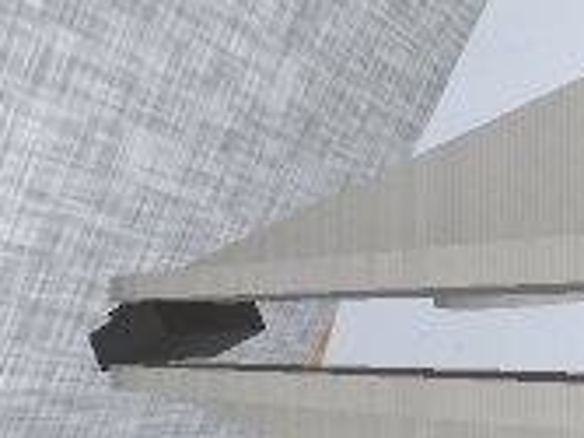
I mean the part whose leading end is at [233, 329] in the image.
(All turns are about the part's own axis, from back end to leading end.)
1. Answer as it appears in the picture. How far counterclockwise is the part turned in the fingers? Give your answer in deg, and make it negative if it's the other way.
+26
